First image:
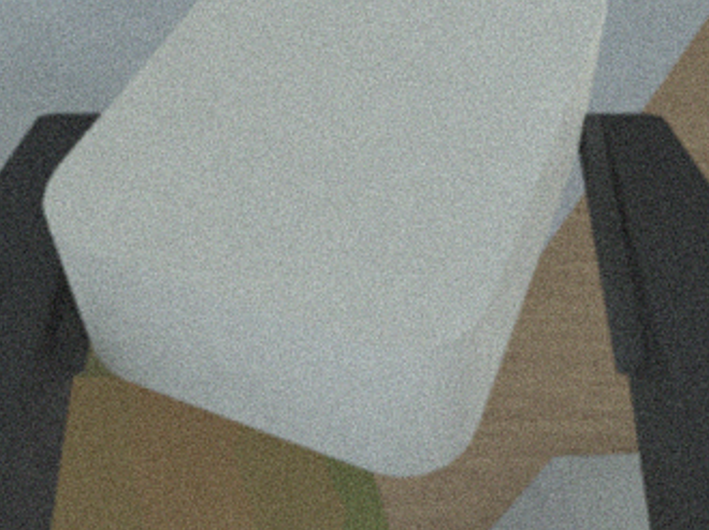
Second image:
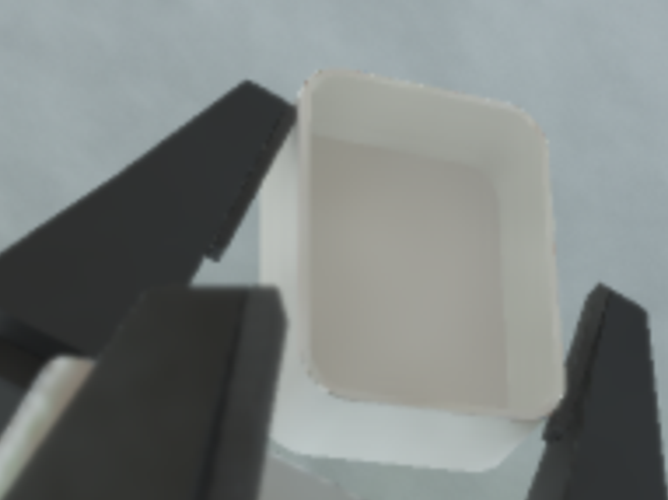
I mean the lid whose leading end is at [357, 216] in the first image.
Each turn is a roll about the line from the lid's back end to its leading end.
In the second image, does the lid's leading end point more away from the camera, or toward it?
toward
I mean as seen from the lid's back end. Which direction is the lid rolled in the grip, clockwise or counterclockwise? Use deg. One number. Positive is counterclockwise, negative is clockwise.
-22.6
